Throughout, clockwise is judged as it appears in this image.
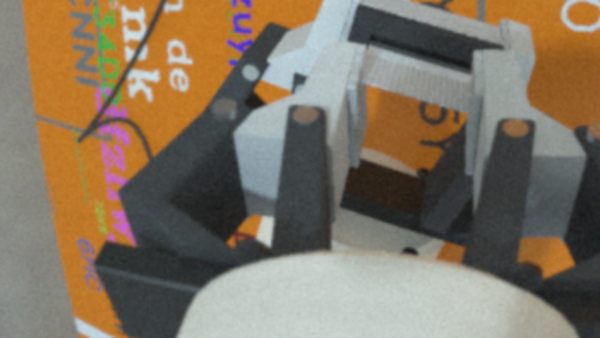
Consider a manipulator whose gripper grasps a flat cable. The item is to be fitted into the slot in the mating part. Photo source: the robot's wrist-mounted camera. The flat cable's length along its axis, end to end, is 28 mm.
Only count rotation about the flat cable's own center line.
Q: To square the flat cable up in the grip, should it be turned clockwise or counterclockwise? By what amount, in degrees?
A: Counterclockwise, 14°
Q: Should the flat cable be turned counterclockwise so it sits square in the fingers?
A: Yes
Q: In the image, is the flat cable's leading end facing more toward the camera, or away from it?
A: Away
